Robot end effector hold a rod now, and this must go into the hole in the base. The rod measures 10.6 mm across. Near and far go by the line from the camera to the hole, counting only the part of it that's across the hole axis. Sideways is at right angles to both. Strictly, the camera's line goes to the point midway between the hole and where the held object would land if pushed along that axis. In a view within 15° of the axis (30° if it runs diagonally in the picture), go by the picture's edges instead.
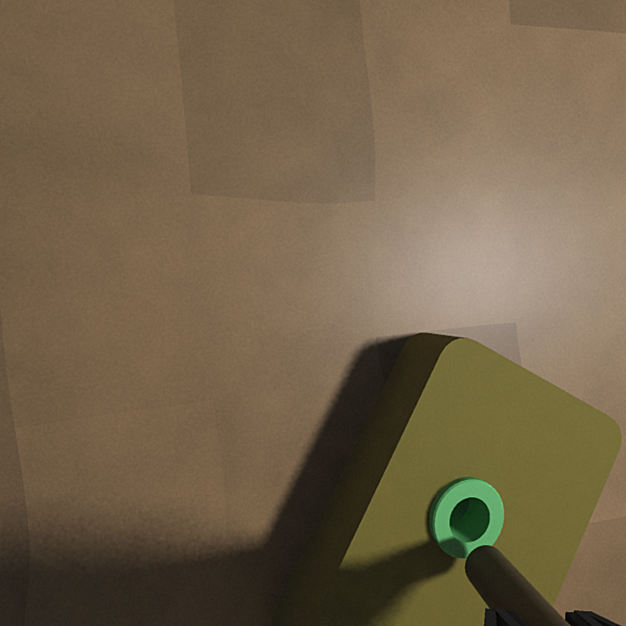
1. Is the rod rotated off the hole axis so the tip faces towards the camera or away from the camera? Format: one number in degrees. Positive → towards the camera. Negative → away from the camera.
-7
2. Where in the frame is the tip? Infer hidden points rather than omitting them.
[485, 566]
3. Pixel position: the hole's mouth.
[469, 519]
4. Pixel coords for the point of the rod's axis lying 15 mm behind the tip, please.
[522, 610]
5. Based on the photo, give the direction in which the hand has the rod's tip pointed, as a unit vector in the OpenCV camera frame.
[-0.08, 0.02, 1.00]
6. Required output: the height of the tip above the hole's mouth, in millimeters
7.1 mm
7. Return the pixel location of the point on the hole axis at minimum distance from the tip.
[486, 534]
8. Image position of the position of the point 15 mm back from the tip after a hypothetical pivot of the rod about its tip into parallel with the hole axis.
[530, 612]
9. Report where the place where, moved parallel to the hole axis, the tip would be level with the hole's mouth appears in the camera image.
[468, 549]
